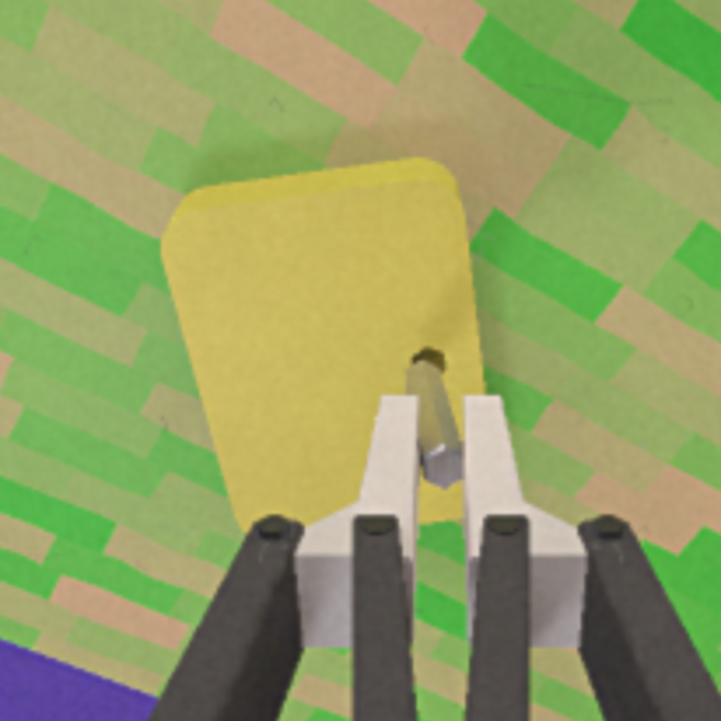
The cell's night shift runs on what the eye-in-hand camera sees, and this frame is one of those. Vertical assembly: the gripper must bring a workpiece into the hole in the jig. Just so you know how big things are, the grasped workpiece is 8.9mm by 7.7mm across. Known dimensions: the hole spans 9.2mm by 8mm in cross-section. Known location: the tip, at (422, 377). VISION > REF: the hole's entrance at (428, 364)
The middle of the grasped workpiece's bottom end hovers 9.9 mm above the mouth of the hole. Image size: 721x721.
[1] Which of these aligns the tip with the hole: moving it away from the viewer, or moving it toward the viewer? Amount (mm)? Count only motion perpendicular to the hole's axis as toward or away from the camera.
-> away, 1.7 mm

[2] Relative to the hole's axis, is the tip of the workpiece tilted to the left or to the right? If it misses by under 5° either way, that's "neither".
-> neither

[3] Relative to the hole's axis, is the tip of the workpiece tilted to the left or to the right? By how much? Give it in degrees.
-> left, 3°

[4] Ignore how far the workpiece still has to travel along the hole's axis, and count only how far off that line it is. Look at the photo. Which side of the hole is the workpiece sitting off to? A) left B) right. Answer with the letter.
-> A

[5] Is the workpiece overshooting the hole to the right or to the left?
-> left

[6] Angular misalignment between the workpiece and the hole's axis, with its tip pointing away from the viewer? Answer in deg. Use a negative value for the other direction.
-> 8

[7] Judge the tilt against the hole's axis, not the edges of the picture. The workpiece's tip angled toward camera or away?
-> away
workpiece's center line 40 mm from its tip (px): (439, 448)
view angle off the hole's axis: 27°
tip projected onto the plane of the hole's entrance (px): (420, 358)
